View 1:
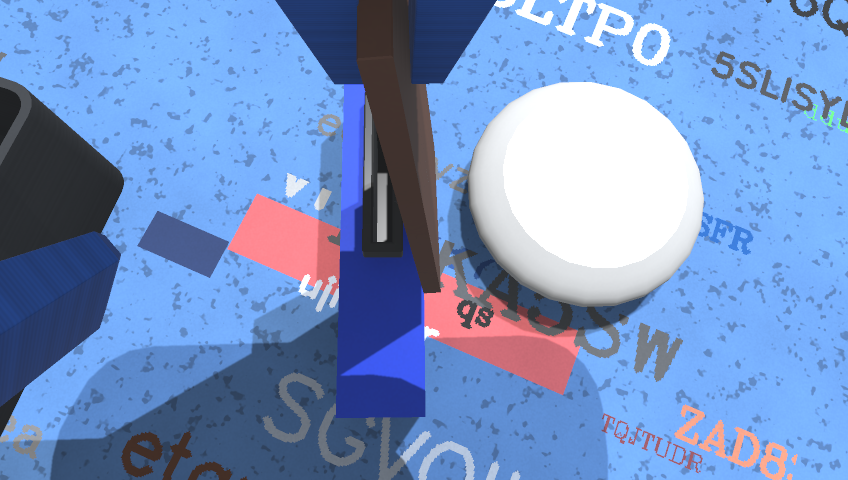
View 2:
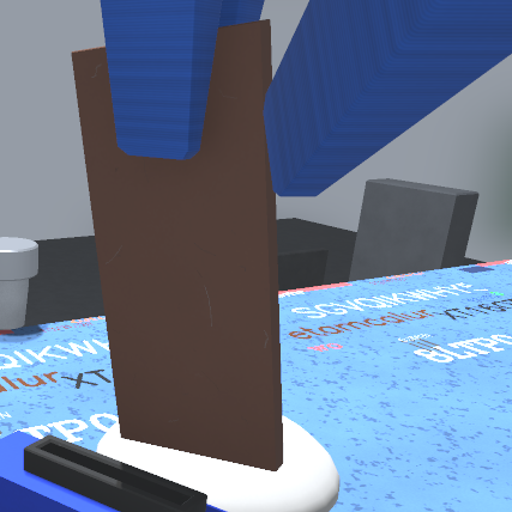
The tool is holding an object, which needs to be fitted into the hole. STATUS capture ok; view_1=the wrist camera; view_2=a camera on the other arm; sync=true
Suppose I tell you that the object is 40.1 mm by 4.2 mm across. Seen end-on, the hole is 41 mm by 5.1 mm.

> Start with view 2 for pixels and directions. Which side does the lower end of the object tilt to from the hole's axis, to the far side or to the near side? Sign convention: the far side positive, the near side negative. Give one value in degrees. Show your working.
If it were straight, the object would be seen about 63° from end-on
It's seen about 60° from end-on
Its upper end leans 63 - 60 = 3° to the near side, so its lower end points to the far side
=> 3
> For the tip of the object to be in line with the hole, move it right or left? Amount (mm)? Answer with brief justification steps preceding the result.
Lower end at (197, 450), hole at (110, 469)
Gap along the axis ≈ 6.0 mm
Pushed straight in, it lands at (194, 472)
Its miss has a component of 84.4 px right
Scale that way ≈ 4.25 px/mm
Offset = 84.4 / 4.25 = 19.9 mm
=> 19.9 mm left
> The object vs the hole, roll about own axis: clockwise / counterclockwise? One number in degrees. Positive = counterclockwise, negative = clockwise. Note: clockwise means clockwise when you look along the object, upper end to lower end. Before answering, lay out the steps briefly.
Across its lower end, its midline runs from (125, 434) to (280, 468)
Matched to the hole, that would run from (126, 433) to (279, 469)
So it's rolled about 1° counterclockwise
=> 1
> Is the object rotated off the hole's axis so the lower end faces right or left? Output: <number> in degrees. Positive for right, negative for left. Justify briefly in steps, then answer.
Lower end at (197, 450)
50 mm back along its center line: (180, 241)
If it were straight, that would be at (219, 237)
The difference has a component of 39.6 px left
At about 4.89 px/mm, that's 39.6 / 4.89 = 8.1 mm
Its upper end leans asin(8.1 / 50) = 9° that way, so its lower end points right
=> 9
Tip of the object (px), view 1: (429, 218)
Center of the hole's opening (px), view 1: (383, 168)
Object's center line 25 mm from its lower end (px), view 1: (420, 171)
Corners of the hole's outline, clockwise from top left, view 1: (374, 99), (392, 99), (392, 241), (372, 241)
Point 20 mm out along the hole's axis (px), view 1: (381, 136)
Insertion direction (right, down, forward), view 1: [-0.04, 0.27, 0.96]
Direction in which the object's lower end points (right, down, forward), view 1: [0.08, 0.37, 0.92]
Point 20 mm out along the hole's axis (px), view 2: (114, 392)
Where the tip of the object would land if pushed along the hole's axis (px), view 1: (428, 224)
